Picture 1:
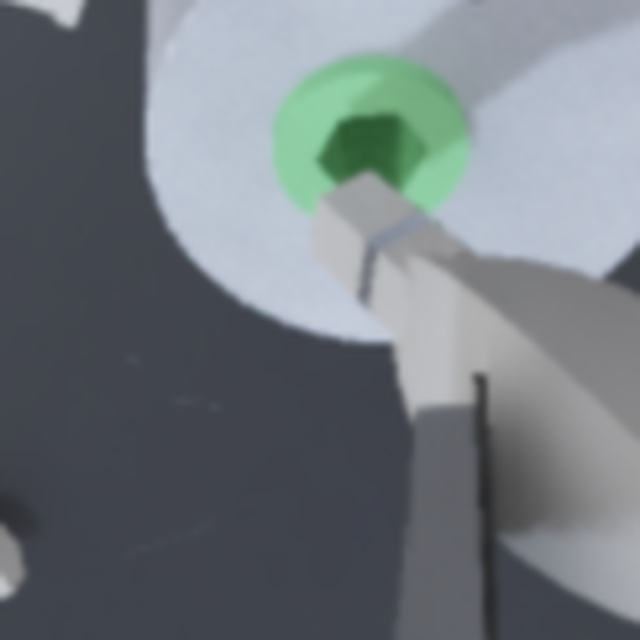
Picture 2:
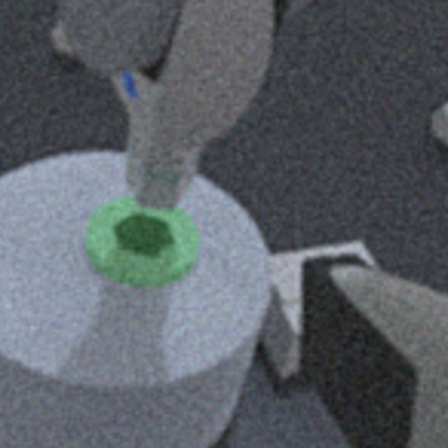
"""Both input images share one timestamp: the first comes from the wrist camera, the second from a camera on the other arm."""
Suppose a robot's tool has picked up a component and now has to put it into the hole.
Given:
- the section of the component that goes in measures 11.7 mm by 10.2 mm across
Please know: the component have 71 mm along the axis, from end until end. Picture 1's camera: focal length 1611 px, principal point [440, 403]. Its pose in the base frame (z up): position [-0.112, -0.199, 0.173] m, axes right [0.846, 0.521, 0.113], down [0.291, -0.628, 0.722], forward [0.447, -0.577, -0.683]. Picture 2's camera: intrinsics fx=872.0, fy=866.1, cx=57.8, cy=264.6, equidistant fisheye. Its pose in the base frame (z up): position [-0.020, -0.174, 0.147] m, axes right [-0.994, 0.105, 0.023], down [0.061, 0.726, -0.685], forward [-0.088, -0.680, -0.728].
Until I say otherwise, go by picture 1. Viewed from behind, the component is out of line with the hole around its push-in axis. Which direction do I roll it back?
Clockwise

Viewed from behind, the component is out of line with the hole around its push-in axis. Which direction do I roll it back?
Clockwise

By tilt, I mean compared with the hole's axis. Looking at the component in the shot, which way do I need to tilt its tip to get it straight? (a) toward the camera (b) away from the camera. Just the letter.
a

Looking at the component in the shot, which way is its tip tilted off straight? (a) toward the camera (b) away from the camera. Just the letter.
b
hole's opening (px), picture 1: [371, 155]
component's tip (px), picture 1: [358, 224]
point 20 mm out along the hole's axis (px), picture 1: [389, 281]
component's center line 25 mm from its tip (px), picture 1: [461, 315]
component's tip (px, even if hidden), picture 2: [157, 184]
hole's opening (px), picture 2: [143, 234]
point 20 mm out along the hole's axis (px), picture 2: [154, 149]
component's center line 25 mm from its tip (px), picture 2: [169, 119]
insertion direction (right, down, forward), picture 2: [-0.02, 0.69, 0.73]
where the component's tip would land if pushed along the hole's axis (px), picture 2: [151, 228]
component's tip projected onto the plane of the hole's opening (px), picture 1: [350, 158]
